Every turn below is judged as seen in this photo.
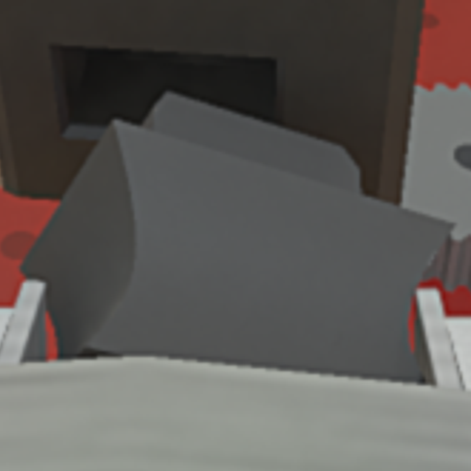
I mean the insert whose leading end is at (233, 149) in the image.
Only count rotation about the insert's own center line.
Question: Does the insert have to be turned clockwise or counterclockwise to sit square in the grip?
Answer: Counterclockwise
